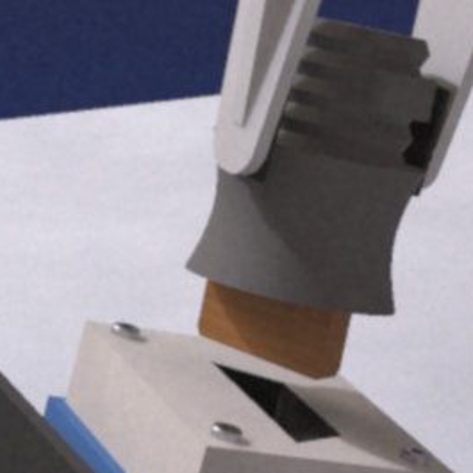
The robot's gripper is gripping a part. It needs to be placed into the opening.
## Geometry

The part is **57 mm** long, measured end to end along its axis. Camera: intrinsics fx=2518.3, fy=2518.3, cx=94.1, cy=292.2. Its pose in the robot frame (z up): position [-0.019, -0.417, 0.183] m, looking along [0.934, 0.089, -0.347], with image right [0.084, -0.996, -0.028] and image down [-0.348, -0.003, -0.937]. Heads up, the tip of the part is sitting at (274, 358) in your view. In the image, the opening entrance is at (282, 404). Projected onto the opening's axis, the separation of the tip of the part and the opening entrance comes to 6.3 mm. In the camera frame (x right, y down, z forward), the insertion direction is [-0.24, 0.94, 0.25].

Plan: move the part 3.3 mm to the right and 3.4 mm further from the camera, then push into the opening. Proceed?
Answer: Not yet. That move goes the wrong way. Swing the part's rear end 3° to the right and 7° nearer to the camera, pivoting on its tip. Twist it 14° clockwise, as seen from its rear end. Shift the part 3.3 mm to the right and 3.4 mm nearer to the camera. Then slide it straight in.
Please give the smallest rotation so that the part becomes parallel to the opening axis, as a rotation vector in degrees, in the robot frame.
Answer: [3, -7, -2]
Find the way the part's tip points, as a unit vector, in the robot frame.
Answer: [-0.24, 0.21, -0.95]
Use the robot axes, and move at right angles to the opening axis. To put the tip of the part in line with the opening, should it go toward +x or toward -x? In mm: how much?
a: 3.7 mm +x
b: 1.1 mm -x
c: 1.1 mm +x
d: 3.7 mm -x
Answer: d
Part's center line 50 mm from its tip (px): (337, 65)
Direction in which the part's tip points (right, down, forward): [-0.20, 0.97, 0.13]
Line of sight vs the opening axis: 74°
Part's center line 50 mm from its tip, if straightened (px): (353, 72)
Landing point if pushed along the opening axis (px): (264, 393)
